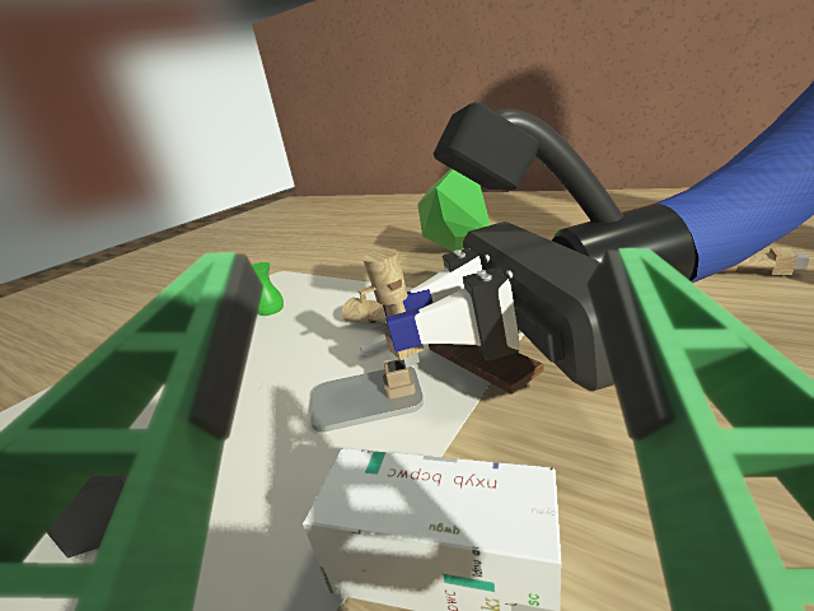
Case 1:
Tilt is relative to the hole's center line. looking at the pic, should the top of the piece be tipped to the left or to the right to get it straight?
right

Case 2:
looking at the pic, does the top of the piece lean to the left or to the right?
left

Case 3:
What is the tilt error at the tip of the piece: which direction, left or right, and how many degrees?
Right, 4.8°

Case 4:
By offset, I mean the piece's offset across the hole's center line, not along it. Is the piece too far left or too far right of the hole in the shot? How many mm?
Right, 8.0 mm

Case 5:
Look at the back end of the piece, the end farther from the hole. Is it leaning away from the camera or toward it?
Away
